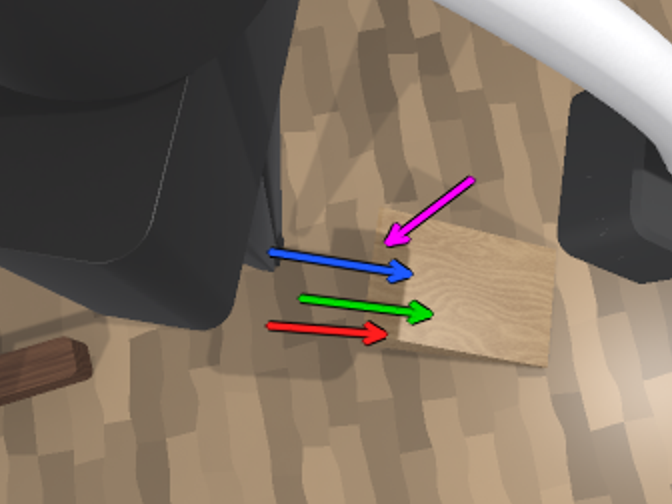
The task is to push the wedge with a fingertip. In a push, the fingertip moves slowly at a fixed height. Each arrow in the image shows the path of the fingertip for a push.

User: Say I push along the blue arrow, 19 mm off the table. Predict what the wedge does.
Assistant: It slides along with almost no turn.
